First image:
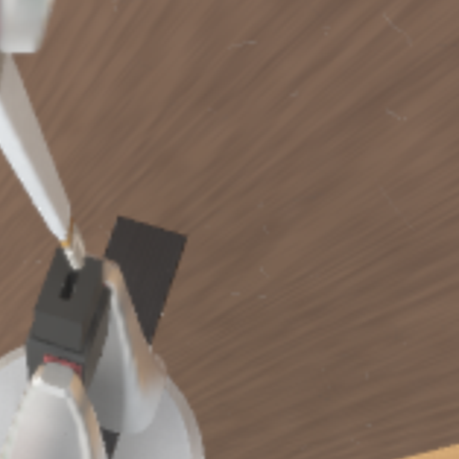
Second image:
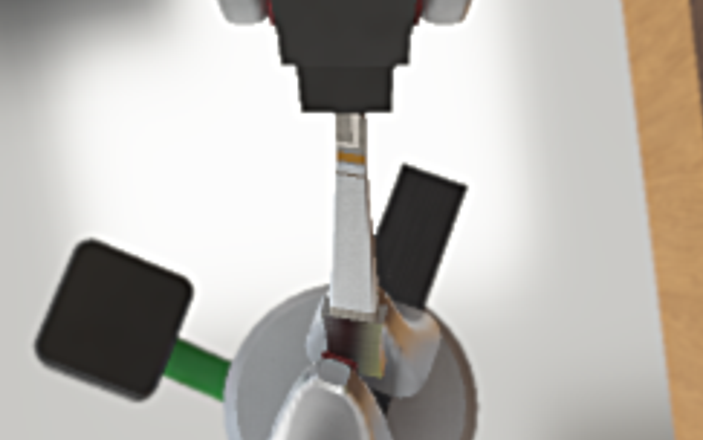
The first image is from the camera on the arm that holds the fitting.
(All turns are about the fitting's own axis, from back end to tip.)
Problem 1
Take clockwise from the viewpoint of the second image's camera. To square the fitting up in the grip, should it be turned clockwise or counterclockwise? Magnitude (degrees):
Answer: Clockwise, 10°

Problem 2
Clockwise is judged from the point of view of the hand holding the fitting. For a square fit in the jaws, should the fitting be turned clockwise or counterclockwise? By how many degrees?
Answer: Counterclockwise, 10°

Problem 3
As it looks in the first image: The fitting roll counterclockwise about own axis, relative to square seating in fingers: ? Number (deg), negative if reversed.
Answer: -10
